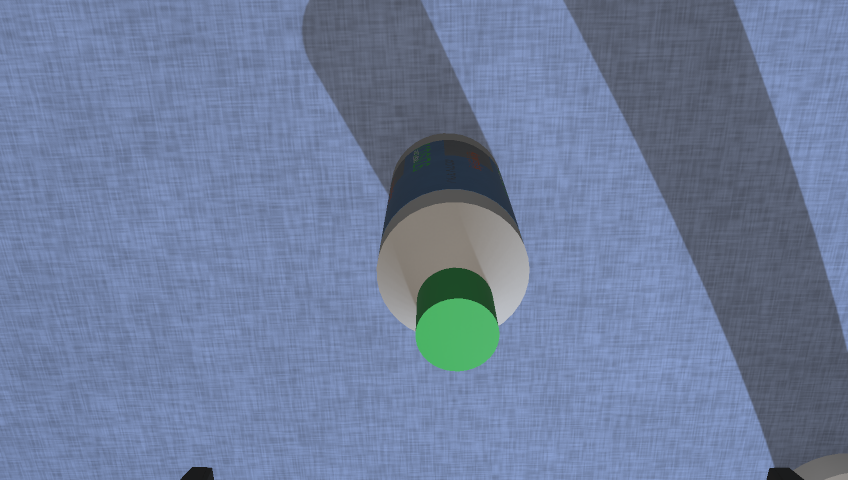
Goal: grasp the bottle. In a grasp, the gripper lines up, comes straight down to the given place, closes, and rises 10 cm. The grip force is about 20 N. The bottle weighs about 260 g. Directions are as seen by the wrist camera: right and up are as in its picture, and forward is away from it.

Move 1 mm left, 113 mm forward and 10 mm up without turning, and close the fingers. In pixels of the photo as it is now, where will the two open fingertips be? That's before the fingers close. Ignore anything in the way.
[315, 331] and [593, 331]

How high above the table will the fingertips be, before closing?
152 mm

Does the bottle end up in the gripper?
Yes
